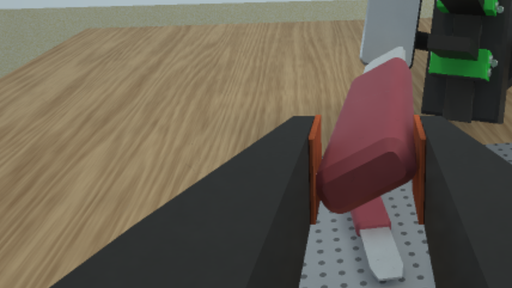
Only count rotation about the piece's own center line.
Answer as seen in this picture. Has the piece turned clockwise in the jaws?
no
